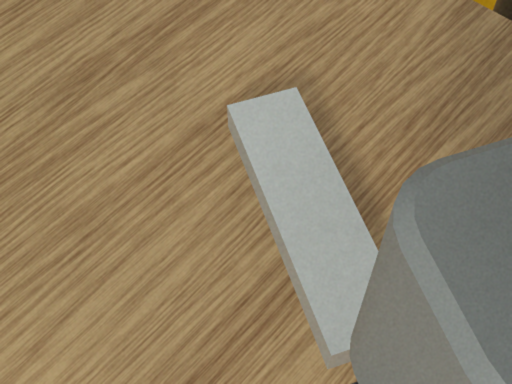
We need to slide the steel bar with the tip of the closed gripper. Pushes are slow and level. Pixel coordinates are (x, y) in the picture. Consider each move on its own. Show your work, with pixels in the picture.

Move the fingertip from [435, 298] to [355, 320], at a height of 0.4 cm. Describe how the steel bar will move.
Center of mass: [310, 214]
Looking along the push, its line passes 4.8 cm left of the center of mass.
Pushing on the left turns it clockwise.
Answer: It slides, and turns clockwise by about 15° (seen from above).

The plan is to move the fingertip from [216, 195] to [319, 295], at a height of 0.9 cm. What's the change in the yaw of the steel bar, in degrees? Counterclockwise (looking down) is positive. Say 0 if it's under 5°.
Center of mass: [310, 214]
Looking along the push, its line passes 2.3 cm right of the center of mass.
Pushing on the right turns it counterclockwise.
Answer: 10

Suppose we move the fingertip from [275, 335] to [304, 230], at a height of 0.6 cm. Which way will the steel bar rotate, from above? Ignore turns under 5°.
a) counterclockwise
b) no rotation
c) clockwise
Center of mass: [310, 214]
Looking along the push, its line passes 0.1 cm left of the center of mass.
The fingertip meets that side 55° from head-on, so it slides along it, and the force ends up right of the center of mass.
That turns it counterclockwise.
Answer: a

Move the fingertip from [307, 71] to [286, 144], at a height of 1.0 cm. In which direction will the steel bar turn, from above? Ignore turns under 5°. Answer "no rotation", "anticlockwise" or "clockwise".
Center of mass: [310, 214]
Looking along the push, its line passes 1.7 cm right of the center of mass.
Pushing on the right turns it counterclockwise.
Answer: anticlockwise

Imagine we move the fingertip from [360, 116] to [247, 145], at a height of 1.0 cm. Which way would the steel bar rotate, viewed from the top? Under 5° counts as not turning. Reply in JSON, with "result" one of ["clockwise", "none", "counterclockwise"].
Center of mass: [310, 214]
Looking along the push, its line passes 4.1 cm right of the center of mass.
Pushing on the right turns it counterclockwise.
Answer: {"result": "counterclockwise"}
